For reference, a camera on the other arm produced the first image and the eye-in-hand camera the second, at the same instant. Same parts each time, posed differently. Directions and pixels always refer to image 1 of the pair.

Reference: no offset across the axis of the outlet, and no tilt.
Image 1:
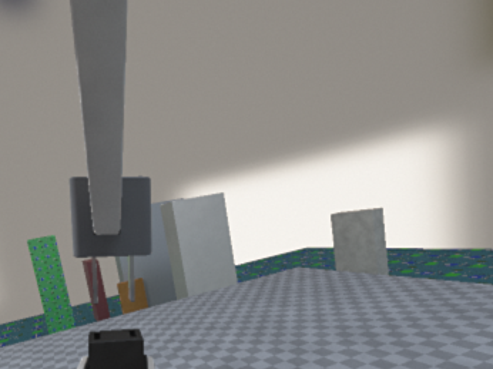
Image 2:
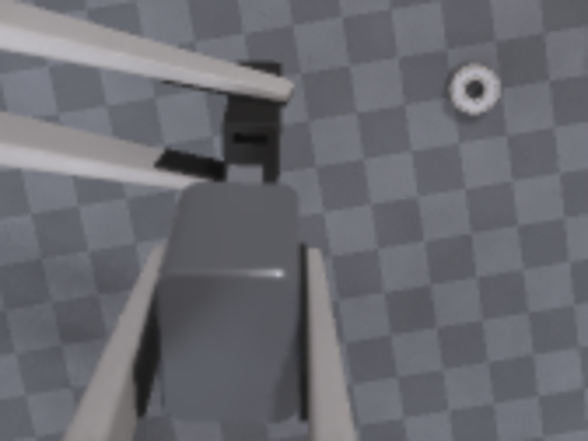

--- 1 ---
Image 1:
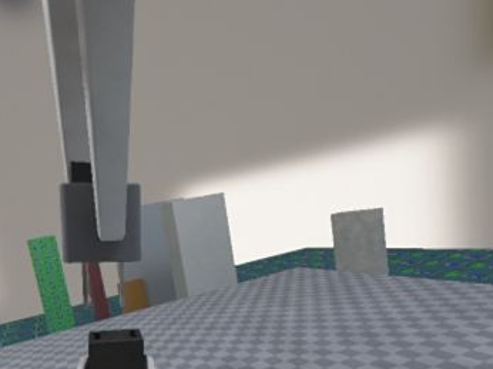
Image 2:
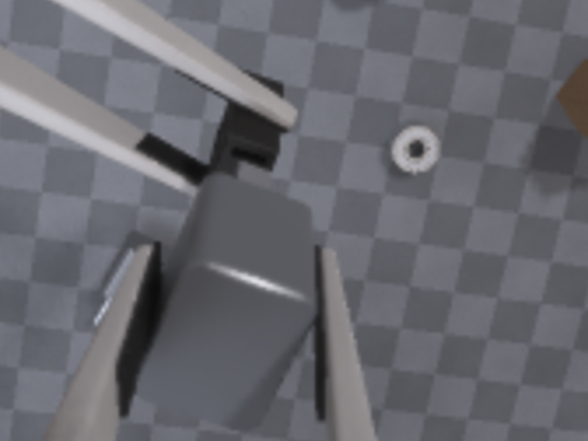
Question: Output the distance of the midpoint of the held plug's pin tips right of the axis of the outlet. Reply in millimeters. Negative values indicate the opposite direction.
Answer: -3.4

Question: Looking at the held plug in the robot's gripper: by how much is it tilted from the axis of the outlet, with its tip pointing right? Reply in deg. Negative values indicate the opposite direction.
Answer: -0.5
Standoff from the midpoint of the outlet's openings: 10.5 mm

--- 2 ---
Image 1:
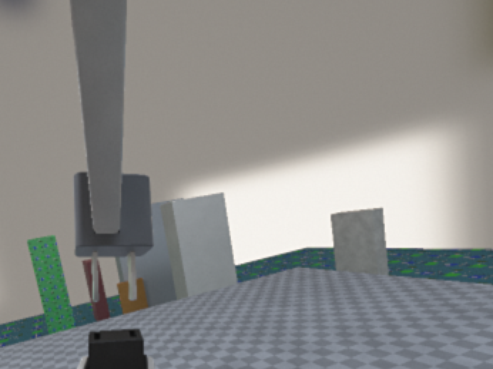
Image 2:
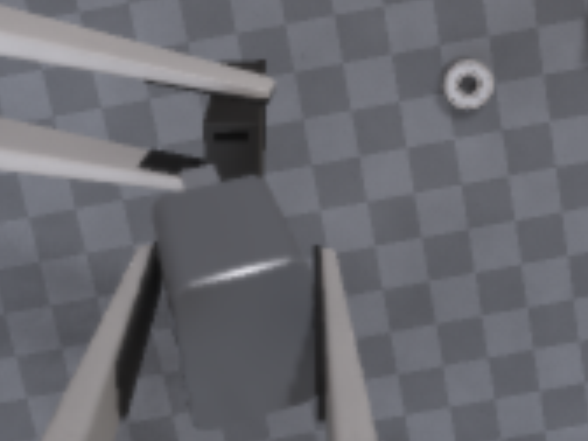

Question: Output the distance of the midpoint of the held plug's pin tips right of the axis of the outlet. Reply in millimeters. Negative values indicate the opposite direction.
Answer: 0.3

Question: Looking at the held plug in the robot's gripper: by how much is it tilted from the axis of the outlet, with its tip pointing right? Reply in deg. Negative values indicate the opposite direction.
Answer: 0.2
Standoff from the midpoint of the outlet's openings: 13.6 mm
